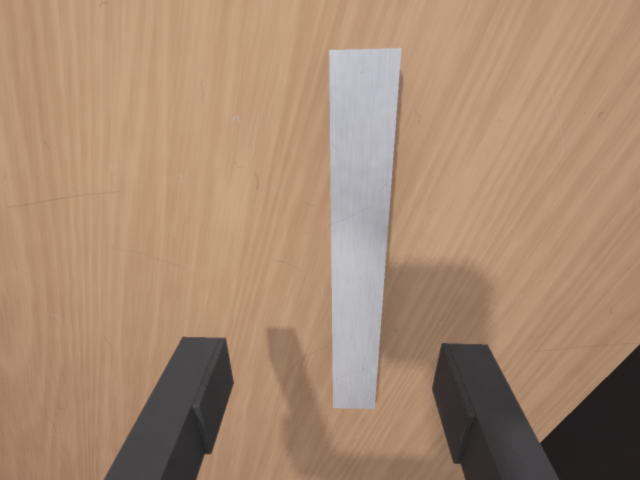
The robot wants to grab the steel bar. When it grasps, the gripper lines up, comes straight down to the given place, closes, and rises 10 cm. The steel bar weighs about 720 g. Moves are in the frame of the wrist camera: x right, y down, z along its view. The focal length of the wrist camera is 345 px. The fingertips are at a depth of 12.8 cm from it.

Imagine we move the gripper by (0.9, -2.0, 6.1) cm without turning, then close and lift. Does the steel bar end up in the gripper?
Yes.

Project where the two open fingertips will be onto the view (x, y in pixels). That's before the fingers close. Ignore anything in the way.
(276, 285) and (415, 287)

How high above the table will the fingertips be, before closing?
0.6 cm

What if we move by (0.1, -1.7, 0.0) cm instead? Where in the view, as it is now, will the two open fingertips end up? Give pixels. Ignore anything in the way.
(233, 314) and (439, 319)

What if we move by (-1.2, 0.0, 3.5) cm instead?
(223, 335) and (384, 339)
